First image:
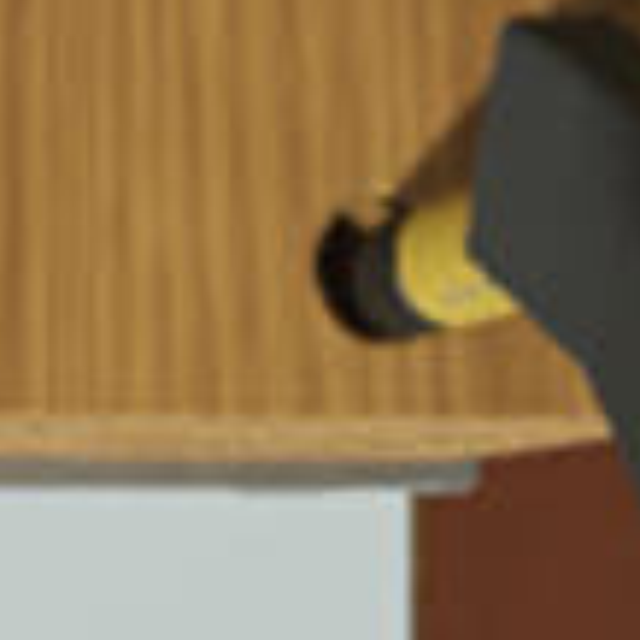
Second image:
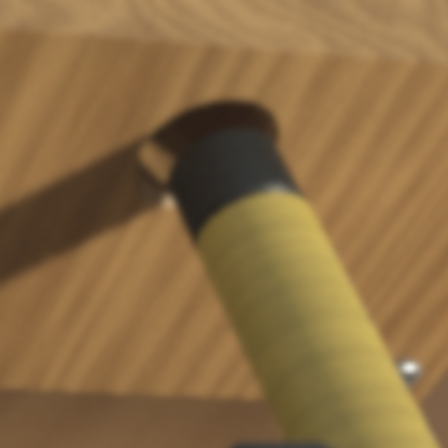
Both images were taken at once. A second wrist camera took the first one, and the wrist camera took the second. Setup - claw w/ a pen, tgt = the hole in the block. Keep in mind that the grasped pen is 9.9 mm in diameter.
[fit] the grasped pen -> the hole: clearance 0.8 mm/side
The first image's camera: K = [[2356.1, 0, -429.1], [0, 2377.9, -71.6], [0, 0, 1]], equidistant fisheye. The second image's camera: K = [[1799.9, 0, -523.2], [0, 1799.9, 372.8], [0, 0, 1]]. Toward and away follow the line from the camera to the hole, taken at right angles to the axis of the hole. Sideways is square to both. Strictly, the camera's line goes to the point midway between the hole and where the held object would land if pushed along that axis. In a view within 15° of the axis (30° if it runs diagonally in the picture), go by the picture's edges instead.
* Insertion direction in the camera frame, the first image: [-0.10, 0.27, 0.96]
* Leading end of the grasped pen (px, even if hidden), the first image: [403, 277]
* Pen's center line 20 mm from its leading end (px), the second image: [298, 322]
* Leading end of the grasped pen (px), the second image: [218, 161]
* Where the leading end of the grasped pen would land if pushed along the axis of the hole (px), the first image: [389, 281]
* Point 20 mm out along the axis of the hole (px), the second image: [285, 311]
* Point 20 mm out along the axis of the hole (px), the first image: [498, 226]
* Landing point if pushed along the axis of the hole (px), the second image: [208, 143]
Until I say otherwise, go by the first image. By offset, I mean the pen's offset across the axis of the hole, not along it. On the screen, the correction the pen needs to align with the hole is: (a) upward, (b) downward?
(a) upward
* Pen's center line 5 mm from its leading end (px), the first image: [430, 268]
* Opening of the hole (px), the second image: [205, 154]
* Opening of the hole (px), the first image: [386, 264]
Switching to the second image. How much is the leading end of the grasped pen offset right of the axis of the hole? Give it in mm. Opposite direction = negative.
0.7
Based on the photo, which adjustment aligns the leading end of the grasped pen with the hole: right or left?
Left
